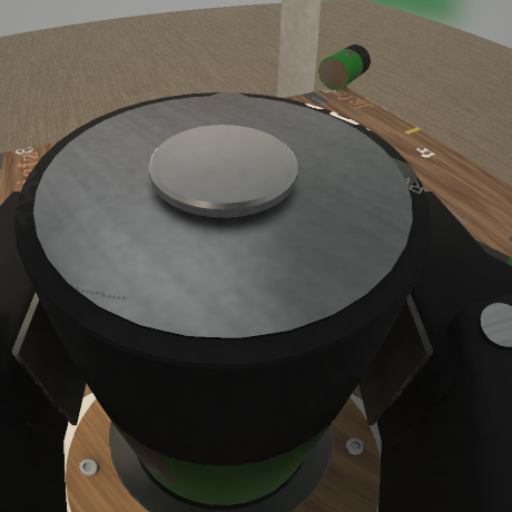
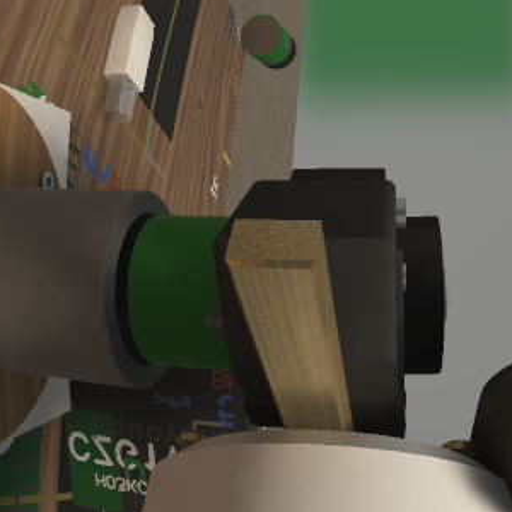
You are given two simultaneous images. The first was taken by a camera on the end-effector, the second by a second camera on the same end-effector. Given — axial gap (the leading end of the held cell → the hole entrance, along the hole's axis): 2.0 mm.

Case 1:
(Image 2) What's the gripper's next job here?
It's lined up and straight, so guide it straight in.
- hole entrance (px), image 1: [221, 431]
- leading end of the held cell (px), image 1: [222, 427]
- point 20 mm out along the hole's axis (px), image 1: [221, 395]
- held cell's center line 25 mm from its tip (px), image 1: [222, 376]
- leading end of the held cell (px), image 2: [157, 289]
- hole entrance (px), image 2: [149, 289]
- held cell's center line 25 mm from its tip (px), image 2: [267, 294]
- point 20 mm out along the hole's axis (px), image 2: [234, 293]
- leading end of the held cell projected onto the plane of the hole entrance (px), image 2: [149, 289]
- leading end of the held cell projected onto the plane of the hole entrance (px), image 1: [222, 430]
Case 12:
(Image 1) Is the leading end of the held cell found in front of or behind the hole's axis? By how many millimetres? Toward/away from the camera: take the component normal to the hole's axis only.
0 mm
